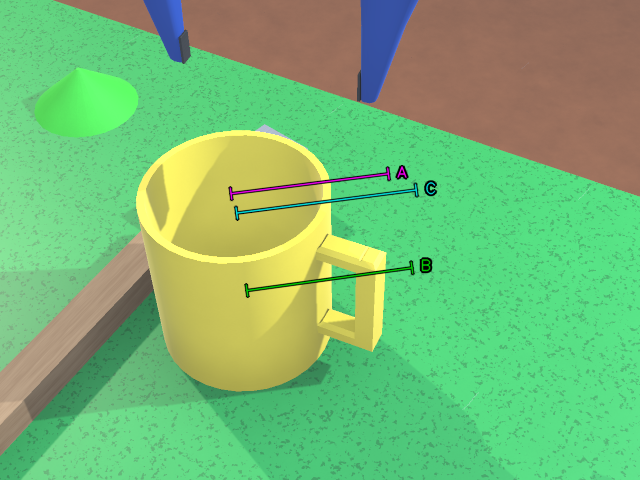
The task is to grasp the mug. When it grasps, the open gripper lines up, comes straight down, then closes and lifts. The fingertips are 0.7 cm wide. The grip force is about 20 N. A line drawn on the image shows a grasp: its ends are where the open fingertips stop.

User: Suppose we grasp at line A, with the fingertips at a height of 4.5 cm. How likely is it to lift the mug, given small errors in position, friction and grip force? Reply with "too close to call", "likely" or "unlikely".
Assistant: unlikely
